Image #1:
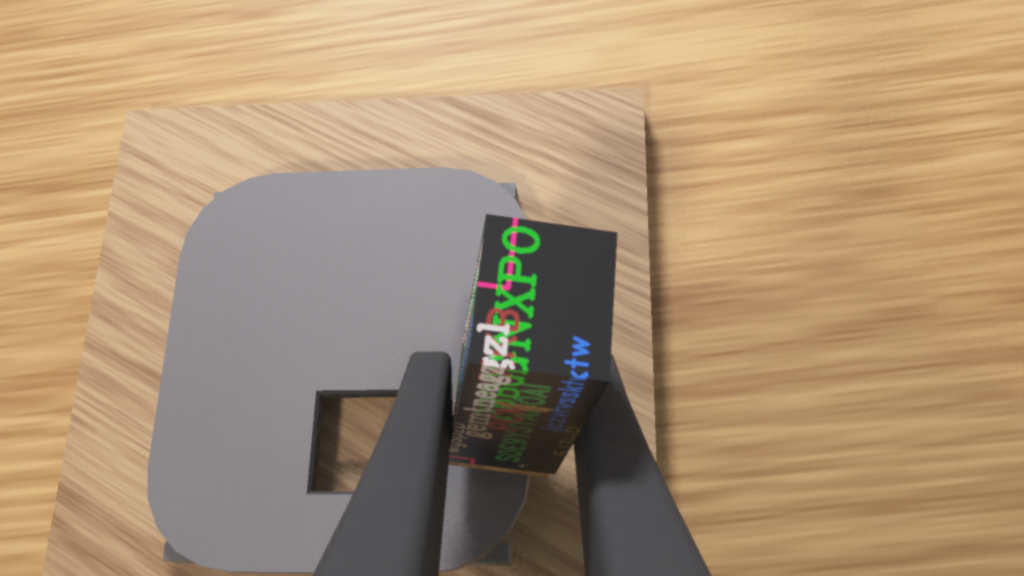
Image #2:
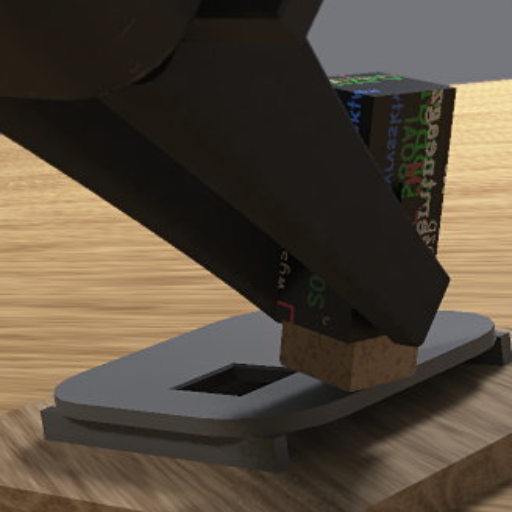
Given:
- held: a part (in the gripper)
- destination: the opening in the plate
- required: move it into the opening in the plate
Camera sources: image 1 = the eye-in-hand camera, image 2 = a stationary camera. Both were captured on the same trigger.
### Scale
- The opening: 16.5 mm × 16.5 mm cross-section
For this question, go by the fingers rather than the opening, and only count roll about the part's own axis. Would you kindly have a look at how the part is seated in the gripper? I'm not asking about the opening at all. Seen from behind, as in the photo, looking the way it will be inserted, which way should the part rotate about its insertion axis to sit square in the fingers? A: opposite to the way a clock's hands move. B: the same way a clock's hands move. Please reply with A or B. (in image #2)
A

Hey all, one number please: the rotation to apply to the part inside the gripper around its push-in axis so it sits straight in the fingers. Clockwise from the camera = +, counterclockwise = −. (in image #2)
-5°

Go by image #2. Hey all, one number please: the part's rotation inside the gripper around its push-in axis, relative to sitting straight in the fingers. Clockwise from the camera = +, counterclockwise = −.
5°

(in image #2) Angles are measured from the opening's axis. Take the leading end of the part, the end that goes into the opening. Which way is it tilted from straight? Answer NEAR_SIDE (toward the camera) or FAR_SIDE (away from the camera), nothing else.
FAR_SIDE

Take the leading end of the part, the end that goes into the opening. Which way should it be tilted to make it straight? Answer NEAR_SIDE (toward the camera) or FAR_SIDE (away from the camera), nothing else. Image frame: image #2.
NEAR_SIDE

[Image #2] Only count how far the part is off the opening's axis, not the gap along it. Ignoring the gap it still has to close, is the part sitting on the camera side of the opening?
Yes

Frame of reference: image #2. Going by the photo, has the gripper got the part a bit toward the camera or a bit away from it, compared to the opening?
A bit toward the camera, 14.1 mm.

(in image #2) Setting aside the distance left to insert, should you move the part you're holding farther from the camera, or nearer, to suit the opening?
Farther

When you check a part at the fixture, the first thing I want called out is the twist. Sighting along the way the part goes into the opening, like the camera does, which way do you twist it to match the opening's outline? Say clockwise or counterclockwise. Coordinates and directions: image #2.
counterclockwise

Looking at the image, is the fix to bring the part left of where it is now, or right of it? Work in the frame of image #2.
The fix is to bring it left.

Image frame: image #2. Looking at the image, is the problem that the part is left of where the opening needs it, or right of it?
It's right of it.

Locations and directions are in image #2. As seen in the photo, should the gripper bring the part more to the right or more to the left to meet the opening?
It should bring it more to the left.

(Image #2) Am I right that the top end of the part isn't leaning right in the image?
No

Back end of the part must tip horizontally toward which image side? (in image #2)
Left

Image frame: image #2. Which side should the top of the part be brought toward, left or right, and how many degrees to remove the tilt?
Left, 13°
